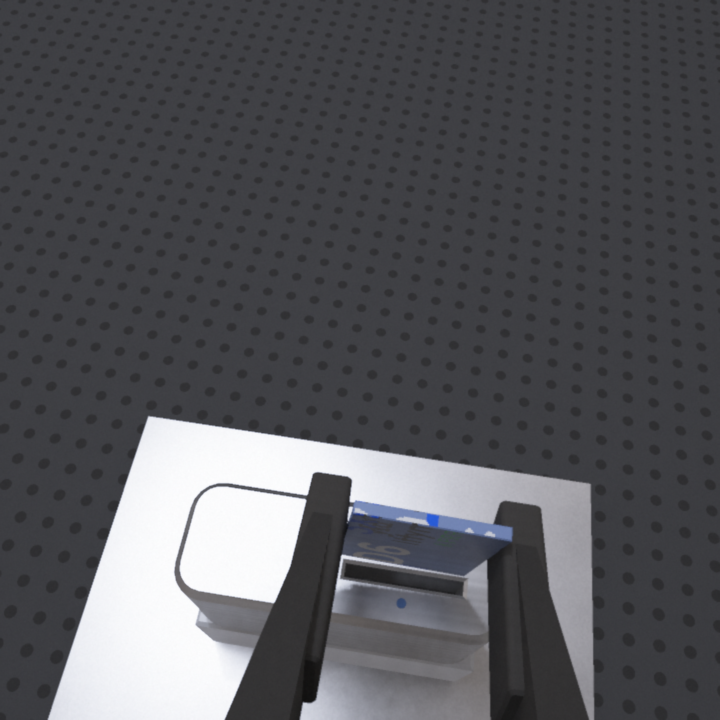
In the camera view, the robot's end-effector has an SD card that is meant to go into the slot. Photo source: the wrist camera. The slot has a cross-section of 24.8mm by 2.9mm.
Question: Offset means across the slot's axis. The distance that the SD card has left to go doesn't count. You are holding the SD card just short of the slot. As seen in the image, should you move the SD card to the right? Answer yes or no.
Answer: Yes
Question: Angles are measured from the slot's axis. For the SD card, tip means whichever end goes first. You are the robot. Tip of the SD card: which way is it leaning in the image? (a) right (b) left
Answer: b
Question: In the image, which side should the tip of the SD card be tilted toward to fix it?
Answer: Right
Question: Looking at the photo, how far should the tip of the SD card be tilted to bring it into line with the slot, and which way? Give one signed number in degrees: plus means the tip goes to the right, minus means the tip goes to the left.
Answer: 3°
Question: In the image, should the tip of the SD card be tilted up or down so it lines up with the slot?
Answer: down
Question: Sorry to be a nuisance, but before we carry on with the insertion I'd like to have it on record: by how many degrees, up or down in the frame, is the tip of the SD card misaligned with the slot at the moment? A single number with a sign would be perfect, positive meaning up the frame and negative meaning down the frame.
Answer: +3°
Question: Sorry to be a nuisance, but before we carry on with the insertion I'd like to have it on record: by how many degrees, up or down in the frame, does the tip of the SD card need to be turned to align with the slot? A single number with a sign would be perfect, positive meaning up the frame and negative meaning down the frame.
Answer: -3°
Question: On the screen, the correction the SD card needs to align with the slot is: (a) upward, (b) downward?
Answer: (b) downward
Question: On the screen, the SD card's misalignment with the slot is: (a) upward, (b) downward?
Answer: (a) upward
